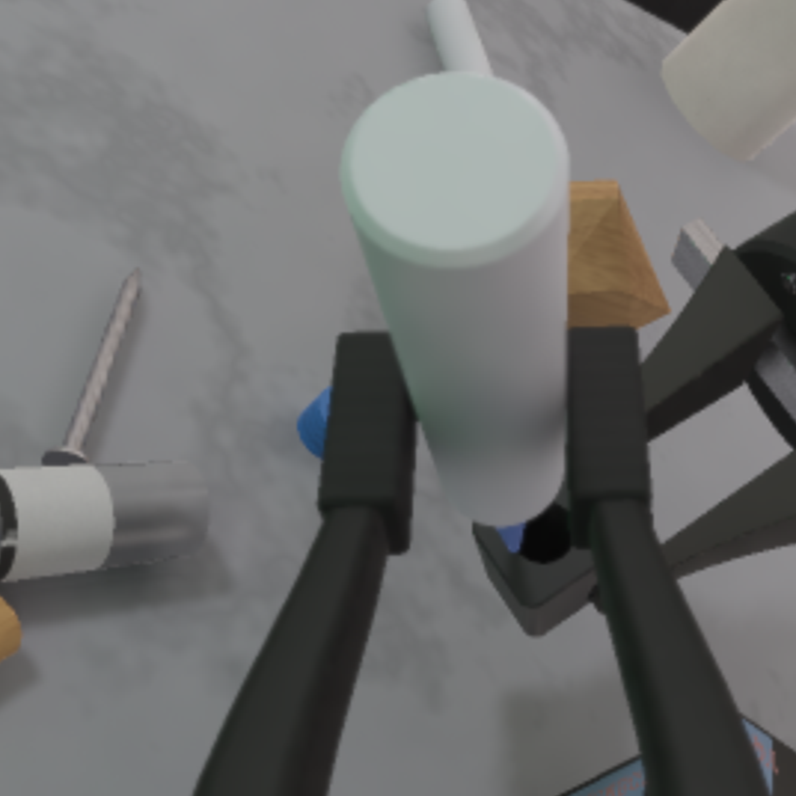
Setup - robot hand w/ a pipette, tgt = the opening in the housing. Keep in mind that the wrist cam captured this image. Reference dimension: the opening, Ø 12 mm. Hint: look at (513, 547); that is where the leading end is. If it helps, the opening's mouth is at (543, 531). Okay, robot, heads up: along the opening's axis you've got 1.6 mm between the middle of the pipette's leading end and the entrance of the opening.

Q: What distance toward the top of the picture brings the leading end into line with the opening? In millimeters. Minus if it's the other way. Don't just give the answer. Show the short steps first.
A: Leading end at (513, 547), opening at (543, 531)
Gap along the axis ≈ 1.6 mm
Pushed straight in, it lands at (514, 548)
Its miss has a component of 17.2 px toward the bottom of the picture
Scale that way ≈ 5.33 px/mm
Offset = 17.2 / 5.33 = 3.2 mm
Answer: 3.2
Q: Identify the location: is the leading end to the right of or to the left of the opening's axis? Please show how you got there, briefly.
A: Leading end at (513, 547), opening at (543, 531)
Gap along the axis ≈ 1.6 mm
Pushed straight in, it lands at (514, 548)
Its miss has a component of 28.9 px left
Scale that way ≈ 5.39 px/mm
Offset = 28.9 / 5.39 = 5.4 mm
Answer: left
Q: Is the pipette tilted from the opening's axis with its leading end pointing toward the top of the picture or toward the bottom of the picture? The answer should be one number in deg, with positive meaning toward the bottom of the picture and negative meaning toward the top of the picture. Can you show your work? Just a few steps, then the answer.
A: Leading end at (513, 547)
50 mm back along its center line: (500, 462)
If it were straight, that would be at (502, 480)
The difference has a component of 18.5 px toward the top of the picture
At about 6.87 px/mm, that's 18.5 / 6.87 = 2.7 mm
Its tail end leans asin(2.7 / 50) = 3° that way, so its leading end points toward the bottom of the picture
Answer: 3
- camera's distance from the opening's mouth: 20.7 cm
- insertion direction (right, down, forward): [-0.02, 0.31, 0.95]
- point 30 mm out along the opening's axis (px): (542, 494)
